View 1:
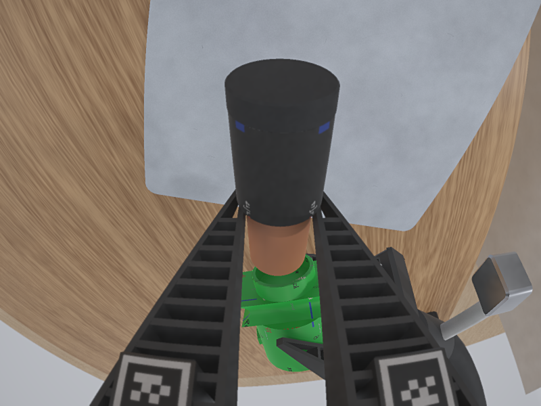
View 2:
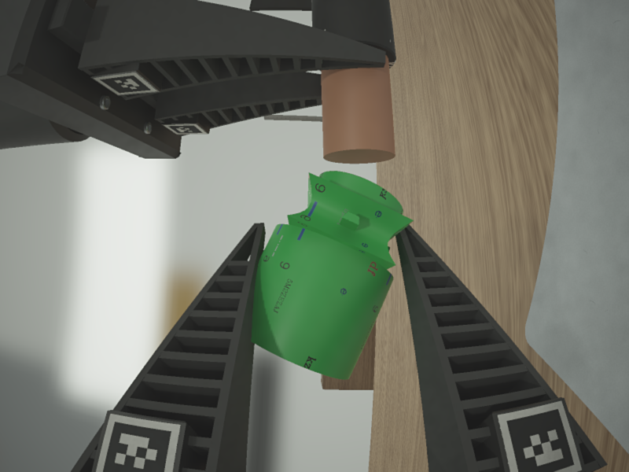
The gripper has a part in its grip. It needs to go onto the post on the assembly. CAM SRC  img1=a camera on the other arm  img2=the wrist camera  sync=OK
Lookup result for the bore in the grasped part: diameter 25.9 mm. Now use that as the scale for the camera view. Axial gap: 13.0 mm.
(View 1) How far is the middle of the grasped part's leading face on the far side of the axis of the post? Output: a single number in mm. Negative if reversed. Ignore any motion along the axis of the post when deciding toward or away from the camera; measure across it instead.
0

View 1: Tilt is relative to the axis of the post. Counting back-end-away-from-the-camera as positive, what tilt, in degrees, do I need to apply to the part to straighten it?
26 degrees

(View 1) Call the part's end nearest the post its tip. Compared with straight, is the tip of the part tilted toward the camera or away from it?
The tip is tilted 26° away from the camera.

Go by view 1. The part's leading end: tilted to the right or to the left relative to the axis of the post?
left

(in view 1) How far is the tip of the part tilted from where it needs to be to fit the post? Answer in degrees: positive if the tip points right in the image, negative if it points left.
-13°
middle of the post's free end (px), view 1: (277, 251)
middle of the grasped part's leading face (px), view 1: (282, 267)
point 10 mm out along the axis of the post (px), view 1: (277, 263)
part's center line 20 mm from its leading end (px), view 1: (289, 300)
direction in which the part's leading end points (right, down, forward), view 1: [-0.21, -0.92, -0.34]
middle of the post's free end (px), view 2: (359, 157)
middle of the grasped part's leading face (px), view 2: (360, 195)
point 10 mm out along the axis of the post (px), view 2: (360, 186)
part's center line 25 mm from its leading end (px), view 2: (328, 265)
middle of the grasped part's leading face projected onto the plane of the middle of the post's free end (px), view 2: (359, 155)
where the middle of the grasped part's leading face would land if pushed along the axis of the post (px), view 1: (283, 252)
